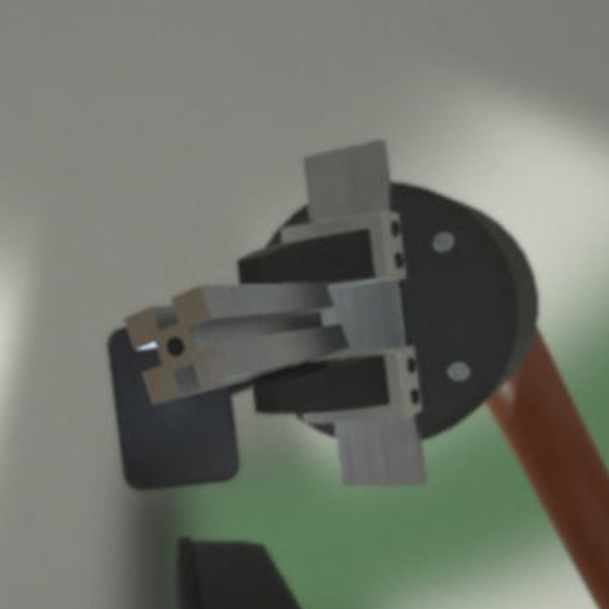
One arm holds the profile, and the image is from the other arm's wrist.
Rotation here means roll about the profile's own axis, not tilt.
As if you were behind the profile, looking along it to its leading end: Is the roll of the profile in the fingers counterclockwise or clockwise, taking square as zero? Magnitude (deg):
14 degrees clockwise
